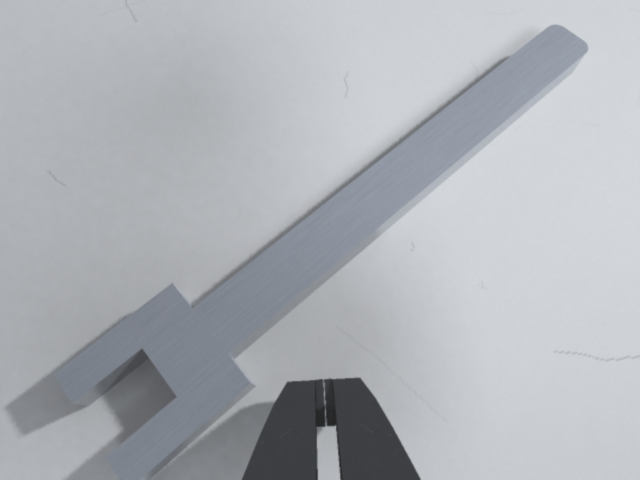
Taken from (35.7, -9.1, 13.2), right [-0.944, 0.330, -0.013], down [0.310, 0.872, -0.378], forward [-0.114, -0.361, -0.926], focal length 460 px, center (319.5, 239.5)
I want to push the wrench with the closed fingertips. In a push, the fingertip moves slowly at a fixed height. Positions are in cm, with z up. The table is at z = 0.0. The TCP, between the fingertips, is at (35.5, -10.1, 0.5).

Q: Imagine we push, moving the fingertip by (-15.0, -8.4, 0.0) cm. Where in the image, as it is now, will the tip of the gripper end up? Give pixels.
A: (634, 19)

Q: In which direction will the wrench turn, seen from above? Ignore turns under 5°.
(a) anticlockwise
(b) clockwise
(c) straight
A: c
